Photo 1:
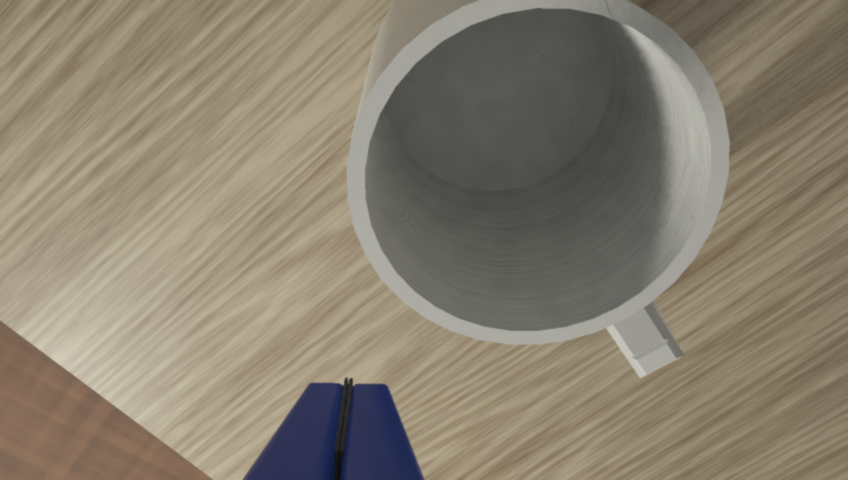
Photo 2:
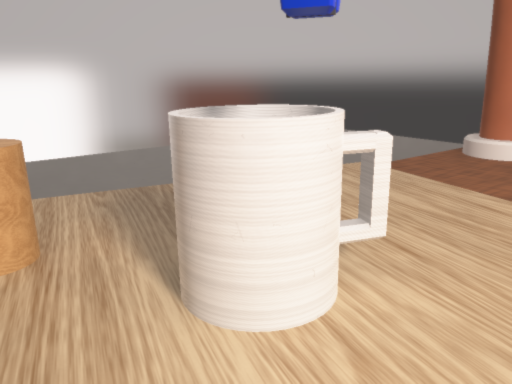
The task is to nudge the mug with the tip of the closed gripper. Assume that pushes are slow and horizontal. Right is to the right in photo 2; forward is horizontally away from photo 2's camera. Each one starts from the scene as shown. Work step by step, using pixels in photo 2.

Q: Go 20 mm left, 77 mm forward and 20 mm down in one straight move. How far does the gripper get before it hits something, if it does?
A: Path of the gripper's tip: [310, 16] to [251, 81]
Height above the table: 115 mm to 95 mm
Nothing is in the way.
Answer: All the way

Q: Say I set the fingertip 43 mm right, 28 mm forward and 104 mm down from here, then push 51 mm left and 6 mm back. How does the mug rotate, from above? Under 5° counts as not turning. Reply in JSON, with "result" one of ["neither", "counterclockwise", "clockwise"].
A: Center of mass: [270, 214]
Path: [395, 278] to [280, 287]
Looking along the push, its line passes 23 mm left of the center of mass.
Pushing on the left turns it clockwise.
Answer: {"result": "clockwise"}

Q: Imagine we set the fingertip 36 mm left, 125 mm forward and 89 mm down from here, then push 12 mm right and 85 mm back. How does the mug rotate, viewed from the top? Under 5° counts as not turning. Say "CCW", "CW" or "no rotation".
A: Center of mass: [270, 214]
Path: [229, 190] to [244, 238]
Looking along the push, its line passes 13 mm right of the center of mass.
Pushing on the right turns it counterclockwise.
Answer: CCW
